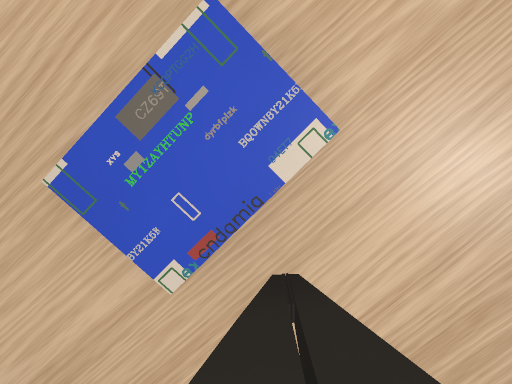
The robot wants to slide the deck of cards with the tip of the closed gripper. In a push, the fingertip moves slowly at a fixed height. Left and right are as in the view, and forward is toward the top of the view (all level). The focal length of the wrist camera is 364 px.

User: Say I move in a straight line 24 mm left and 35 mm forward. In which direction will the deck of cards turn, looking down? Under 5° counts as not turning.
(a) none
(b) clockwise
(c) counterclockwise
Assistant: a

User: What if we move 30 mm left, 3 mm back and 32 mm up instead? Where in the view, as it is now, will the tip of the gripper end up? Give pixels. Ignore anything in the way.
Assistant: [194, 336]

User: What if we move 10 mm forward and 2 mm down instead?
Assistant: [285, 254]

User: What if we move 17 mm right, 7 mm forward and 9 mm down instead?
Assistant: [325, 254]
